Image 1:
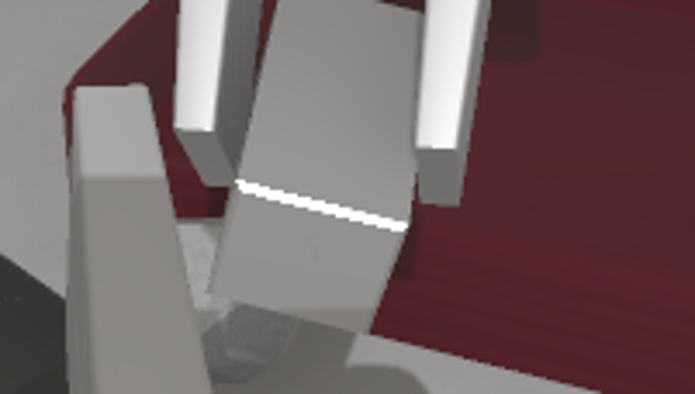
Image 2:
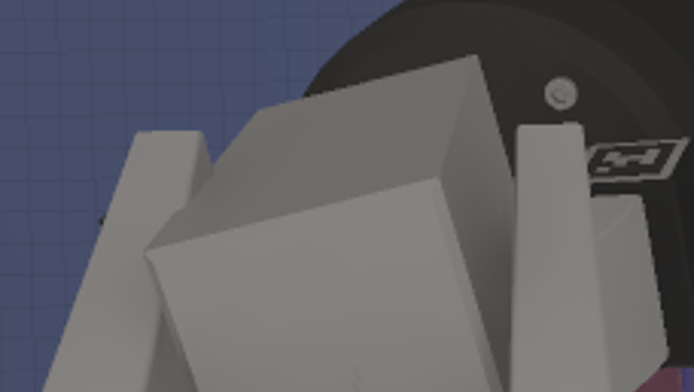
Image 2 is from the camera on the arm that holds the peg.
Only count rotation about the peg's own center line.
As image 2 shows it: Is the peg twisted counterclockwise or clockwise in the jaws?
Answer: counterclockwise
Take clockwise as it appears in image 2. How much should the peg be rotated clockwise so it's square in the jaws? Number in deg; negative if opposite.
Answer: 14
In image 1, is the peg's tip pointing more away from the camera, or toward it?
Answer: toward
